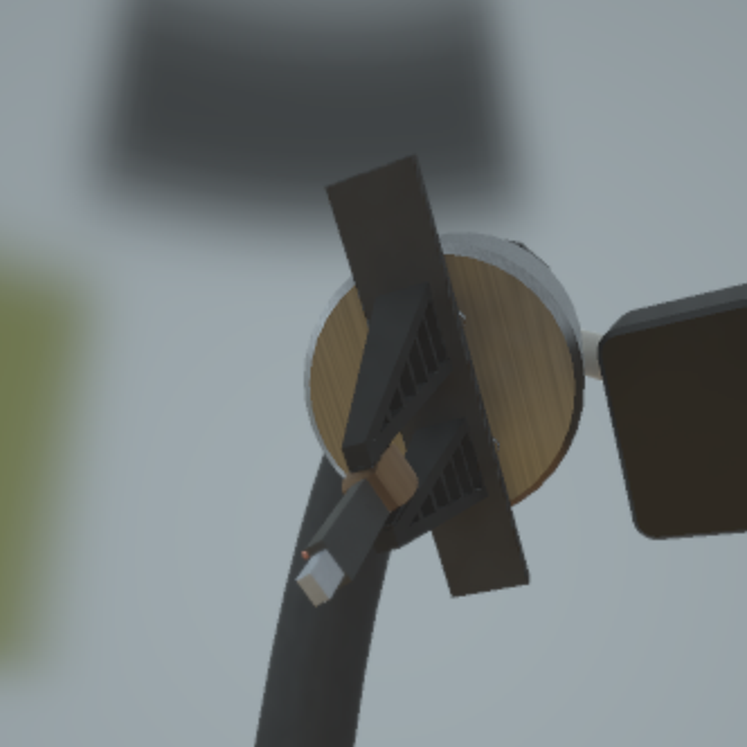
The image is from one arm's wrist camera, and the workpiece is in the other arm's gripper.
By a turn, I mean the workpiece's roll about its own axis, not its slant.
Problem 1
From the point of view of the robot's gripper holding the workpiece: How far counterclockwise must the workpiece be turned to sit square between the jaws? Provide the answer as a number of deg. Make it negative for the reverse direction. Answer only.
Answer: 17

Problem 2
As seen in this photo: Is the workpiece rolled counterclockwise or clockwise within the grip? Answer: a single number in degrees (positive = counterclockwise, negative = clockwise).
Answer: 17

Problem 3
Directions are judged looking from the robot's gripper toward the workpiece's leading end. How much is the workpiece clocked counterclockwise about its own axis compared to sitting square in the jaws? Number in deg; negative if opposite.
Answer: -17

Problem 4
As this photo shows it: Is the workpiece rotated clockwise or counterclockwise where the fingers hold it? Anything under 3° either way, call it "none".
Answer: Counterclockwise

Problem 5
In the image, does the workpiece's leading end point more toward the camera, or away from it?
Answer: Toward
